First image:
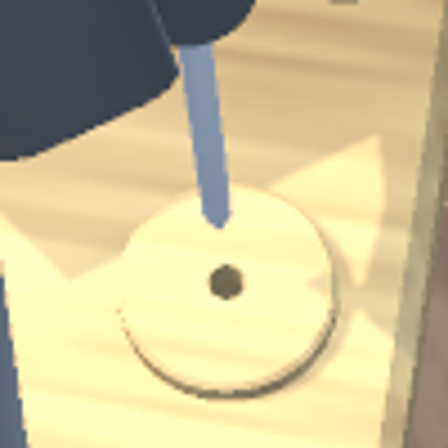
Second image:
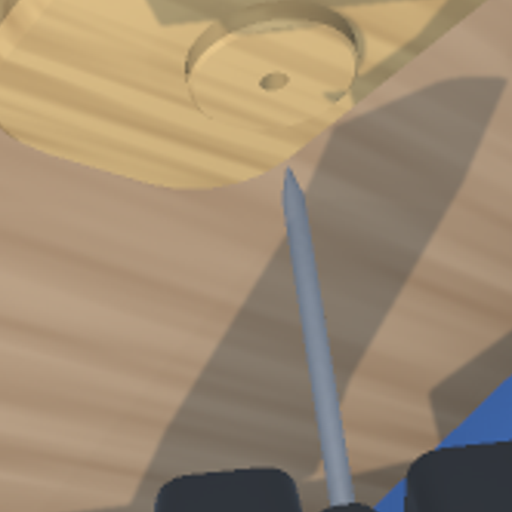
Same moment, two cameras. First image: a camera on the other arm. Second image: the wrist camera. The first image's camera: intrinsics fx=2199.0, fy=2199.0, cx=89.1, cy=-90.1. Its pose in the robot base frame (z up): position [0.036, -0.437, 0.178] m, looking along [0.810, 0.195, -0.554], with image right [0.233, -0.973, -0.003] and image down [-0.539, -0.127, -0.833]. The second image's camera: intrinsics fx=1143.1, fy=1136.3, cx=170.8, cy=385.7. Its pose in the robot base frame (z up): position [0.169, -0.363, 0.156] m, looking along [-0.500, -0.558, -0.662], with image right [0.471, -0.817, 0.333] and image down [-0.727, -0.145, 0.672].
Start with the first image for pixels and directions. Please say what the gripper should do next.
It's lined up and straight, so push it straight in.
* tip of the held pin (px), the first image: [219, 229]
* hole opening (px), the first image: [226, 282]
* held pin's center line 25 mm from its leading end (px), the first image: [194, 43]
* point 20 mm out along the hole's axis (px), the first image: [209, 154]
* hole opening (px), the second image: [274, 81]
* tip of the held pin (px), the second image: [288, 168]
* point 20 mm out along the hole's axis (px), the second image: [307, 286]
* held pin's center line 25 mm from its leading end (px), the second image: [334, 449]
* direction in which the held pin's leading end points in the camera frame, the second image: [-0.10, -0.92, 0.38]
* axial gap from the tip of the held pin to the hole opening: 0.0088 m
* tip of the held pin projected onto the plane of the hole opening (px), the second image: [274, 81]
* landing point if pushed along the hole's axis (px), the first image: [226, 281]
